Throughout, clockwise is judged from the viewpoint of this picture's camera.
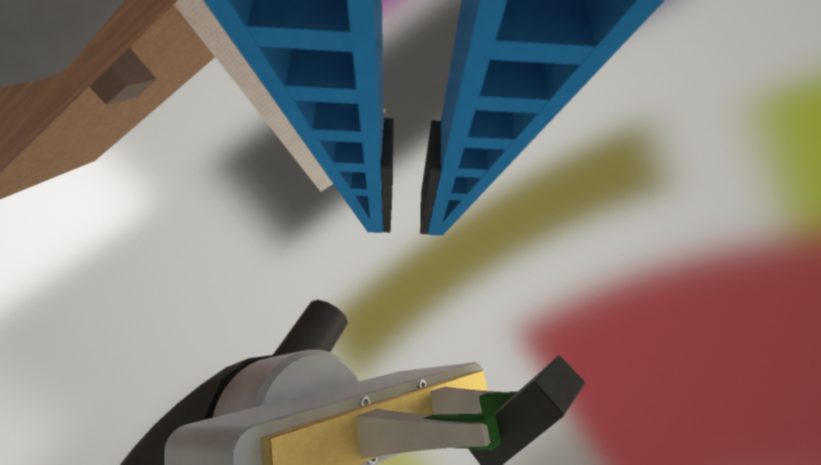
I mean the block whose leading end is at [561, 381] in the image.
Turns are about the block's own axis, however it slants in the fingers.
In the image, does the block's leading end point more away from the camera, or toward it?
Toward
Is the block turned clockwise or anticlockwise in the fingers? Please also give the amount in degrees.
Anticlockwise, 10.0 degrees
